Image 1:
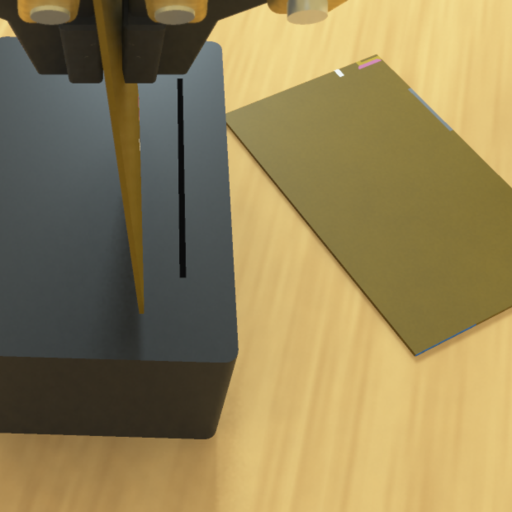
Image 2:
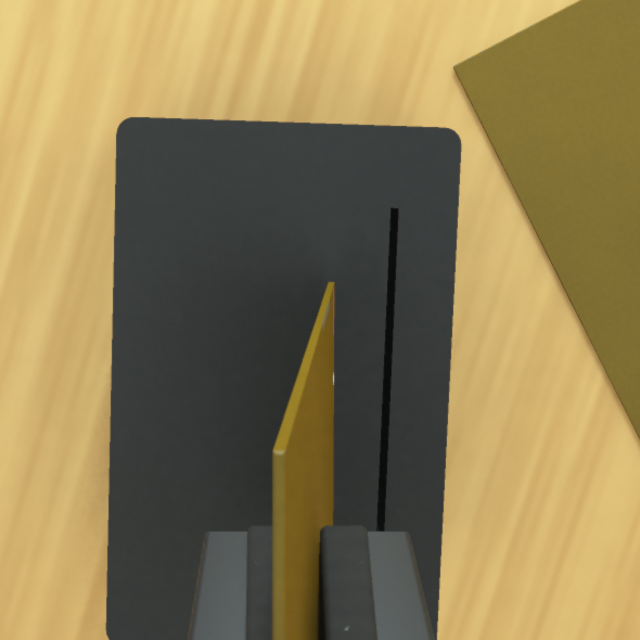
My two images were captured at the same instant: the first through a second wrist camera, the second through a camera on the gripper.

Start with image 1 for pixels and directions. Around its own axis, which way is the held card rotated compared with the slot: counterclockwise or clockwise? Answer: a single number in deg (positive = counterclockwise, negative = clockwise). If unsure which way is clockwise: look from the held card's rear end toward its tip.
+2

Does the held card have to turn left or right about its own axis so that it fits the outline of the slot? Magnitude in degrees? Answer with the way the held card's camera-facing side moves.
Left, 2°

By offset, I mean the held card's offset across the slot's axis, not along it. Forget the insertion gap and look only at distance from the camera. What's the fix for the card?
Move it away from the camera.

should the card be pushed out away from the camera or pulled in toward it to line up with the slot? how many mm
pushed out away from the camera, 11.6 mm

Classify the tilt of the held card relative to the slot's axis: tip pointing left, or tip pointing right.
Right

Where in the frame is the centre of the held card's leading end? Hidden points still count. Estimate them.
(139, 197)

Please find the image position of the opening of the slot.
(181, 169)

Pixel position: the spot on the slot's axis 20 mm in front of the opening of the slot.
(189, 98)

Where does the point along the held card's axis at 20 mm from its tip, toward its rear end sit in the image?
(130, 125)

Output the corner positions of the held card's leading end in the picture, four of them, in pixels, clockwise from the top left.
(135, 105), (139, 104), (144, 307), (139, 307)

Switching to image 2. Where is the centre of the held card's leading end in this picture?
(330, 454)

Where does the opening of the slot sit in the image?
(387, 379)

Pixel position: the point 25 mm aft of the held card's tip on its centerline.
(322, 512)

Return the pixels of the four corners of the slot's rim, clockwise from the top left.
(390, 214), (398, 214), (384, 540), (376, 539)

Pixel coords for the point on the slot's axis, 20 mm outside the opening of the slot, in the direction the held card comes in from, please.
(403, 413)

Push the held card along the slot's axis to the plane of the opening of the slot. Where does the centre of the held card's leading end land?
(329, 446)

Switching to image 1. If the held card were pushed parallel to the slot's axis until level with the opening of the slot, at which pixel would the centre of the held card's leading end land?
(138, 210)

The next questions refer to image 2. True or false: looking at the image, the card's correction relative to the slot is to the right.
True
